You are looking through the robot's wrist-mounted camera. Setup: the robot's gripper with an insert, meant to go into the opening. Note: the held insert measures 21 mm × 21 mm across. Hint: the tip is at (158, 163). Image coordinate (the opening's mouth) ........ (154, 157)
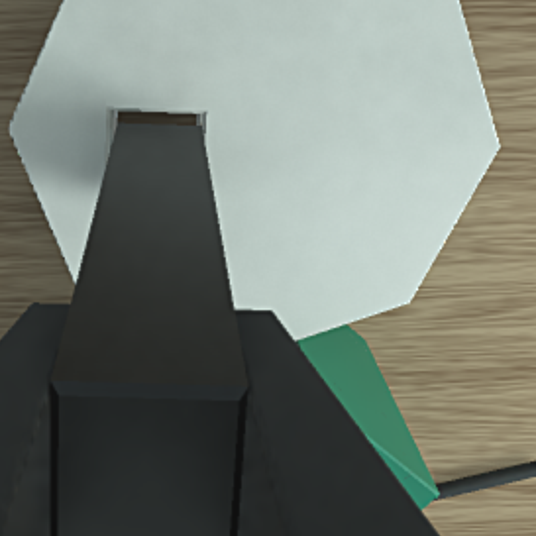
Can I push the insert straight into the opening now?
Not yet. Shift the insert 0.9 mm to the left. Then slide it straight in.
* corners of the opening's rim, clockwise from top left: (110, 111), (202, 114), (198, 201), (108, 198)
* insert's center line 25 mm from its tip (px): (156, 199)
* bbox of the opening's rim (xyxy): [108, 111, 202, 201]
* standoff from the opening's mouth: 3.3 mm
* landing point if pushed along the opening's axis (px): (158, 159)
